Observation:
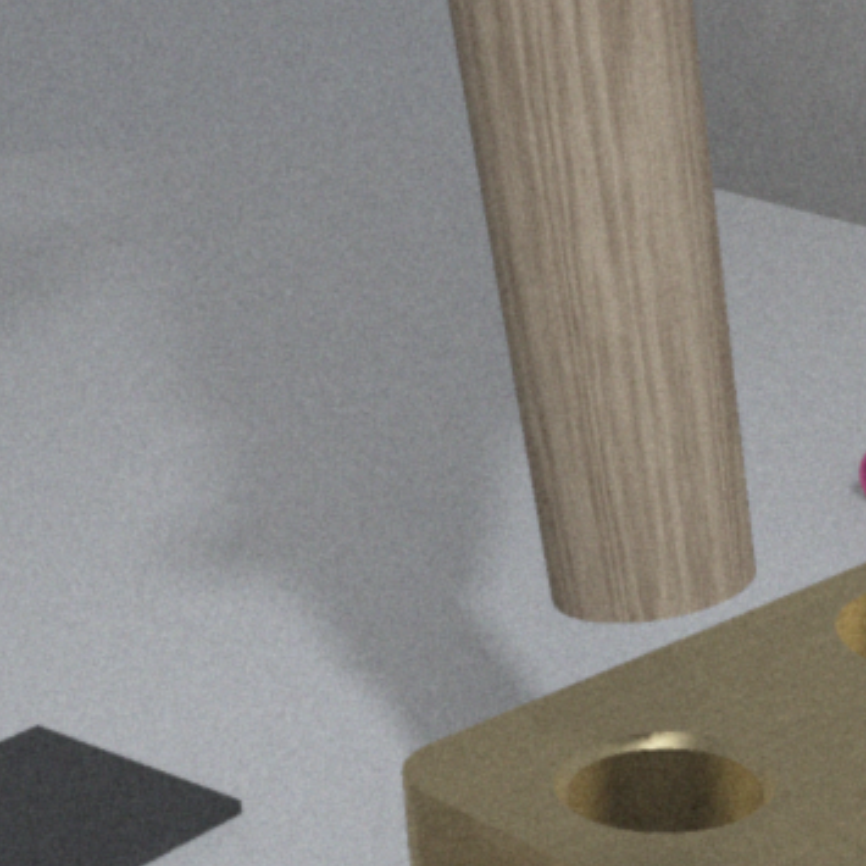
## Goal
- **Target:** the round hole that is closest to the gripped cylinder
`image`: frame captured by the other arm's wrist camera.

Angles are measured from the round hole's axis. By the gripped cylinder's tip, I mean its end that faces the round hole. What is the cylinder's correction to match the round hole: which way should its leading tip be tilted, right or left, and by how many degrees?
Left, 8 degrees
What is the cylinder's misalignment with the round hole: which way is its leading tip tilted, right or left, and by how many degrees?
Right, 8 degrees
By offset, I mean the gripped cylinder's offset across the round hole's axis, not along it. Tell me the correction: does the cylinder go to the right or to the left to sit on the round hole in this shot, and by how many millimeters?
To the right, 1.2 millimeters
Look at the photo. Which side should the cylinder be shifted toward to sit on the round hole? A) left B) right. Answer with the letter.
B
